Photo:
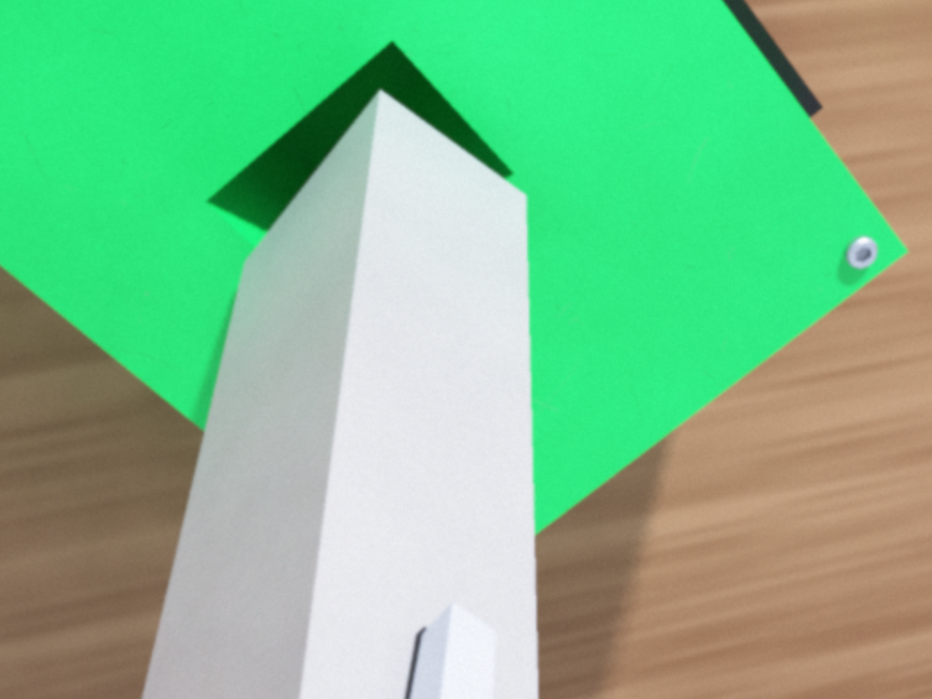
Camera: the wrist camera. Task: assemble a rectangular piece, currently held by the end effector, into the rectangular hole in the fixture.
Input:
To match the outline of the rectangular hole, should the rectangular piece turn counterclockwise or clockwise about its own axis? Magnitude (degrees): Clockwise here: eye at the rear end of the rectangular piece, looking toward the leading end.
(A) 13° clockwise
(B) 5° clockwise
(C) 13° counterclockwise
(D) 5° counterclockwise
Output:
A
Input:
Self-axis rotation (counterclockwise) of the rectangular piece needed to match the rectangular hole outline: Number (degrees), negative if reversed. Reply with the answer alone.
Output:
-13
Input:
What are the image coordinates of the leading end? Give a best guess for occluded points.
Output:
[384, 225]
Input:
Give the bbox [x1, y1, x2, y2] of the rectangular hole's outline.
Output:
[205, 39, 514, 321]
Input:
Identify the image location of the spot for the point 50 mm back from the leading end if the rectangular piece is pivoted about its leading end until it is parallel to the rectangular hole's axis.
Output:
[435, 428]
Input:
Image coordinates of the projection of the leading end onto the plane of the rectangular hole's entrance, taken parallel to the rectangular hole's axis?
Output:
[380, 210]
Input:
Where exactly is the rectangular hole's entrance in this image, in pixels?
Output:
[362, 187]
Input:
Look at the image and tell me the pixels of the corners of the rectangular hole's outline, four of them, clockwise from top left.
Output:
[205, 201], [392, 39], [514, 173], [335, 321]
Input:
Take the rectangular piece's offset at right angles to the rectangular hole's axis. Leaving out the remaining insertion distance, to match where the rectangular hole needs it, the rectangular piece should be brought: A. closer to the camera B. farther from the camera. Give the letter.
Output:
A
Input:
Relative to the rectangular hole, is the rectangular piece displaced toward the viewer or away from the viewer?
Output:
Away from the viewer
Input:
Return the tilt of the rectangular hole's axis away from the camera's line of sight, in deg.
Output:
26°
